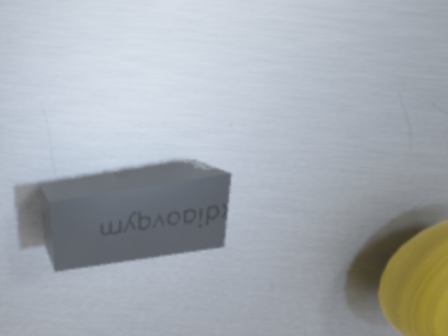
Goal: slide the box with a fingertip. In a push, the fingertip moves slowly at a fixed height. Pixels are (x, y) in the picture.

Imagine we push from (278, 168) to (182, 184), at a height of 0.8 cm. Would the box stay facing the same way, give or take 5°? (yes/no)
yes
